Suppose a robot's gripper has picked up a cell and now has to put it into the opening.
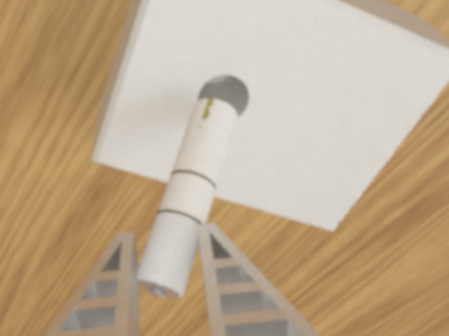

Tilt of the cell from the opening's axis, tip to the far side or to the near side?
Near side

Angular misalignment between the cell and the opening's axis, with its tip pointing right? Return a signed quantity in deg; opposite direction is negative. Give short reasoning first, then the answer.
Tip at [215, 112]
30 mm back along its center line: [177, 228]
If it were straight, that would be at [232, 188]
The difference has a component of 66.9 px left
At about 5.0 px/mm, that's 66.9 / 5.0 = 13.4 mm
Its rear end leans asin(13.4 / 30) = 27° that way, so its tip points right
Answer: 27

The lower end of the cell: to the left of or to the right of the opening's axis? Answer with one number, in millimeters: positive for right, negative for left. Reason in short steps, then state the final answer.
Tip at [215, 112], opening at [223, 100]
Gap along the axis ≈ 5.1 mm
Pushed straight in, it lands at [213, 101]
Its miss has a component of 9.8 px left
Scale that way ≈ 4.28 px/mm
Offset = 9.8 / 4.28 = 2.3 mm
Answer: -2.3
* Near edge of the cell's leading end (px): [208, 97]
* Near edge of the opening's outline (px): [217, 75]
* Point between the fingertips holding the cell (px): [167, 240]
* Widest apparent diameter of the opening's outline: 53 px
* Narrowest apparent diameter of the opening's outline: 48 px
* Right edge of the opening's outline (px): [249, 92]
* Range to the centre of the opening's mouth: 12.6 cm
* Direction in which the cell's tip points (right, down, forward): [0.30, -0.91, 0.28]
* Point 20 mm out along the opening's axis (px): [234, 144]
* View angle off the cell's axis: 57°
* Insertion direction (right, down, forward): [-0.04, -0.69, 0.72]
